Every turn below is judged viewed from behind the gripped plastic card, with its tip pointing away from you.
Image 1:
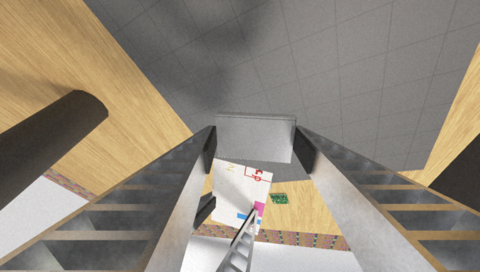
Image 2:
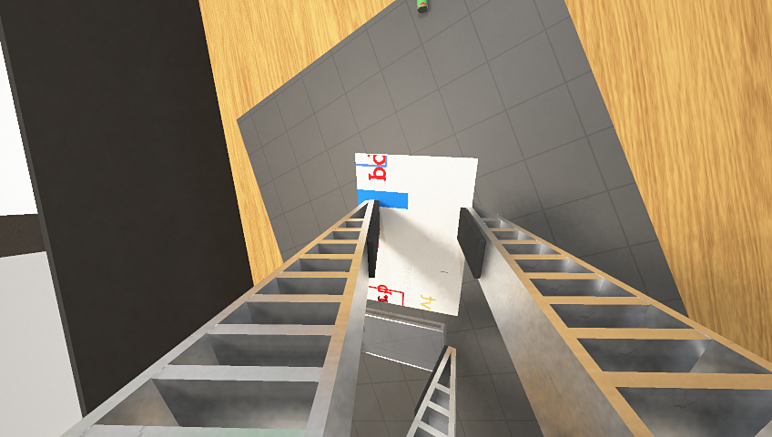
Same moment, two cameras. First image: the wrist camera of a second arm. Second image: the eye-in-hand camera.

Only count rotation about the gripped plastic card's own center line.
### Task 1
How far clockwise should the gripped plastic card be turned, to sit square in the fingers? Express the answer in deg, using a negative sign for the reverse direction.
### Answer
-14

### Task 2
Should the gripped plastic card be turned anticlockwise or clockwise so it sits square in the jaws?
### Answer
Anticlockwise
